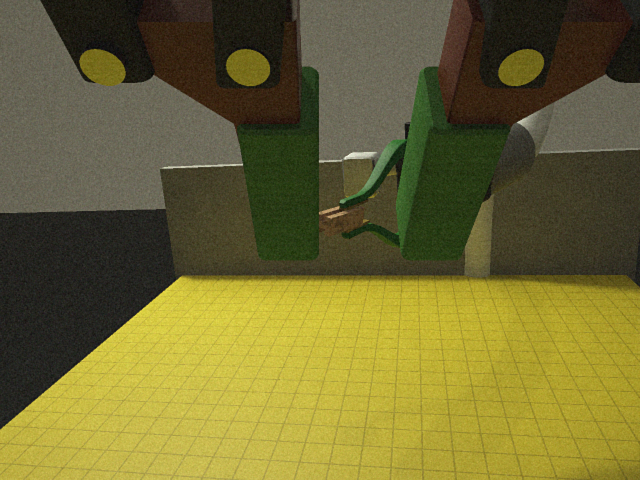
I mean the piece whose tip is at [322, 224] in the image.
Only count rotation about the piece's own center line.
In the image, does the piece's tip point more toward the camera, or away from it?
toward
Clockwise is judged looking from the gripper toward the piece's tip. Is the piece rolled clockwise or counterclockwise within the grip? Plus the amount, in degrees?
11 degrees counterclockwise
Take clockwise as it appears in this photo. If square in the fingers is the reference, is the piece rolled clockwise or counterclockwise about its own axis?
clockwise
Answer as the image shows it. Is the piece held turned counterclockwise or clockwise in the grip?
clockwise
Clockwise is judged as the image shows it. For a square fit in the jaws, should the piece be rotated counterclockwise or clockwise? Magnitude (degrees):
11 degrees counterclockwise
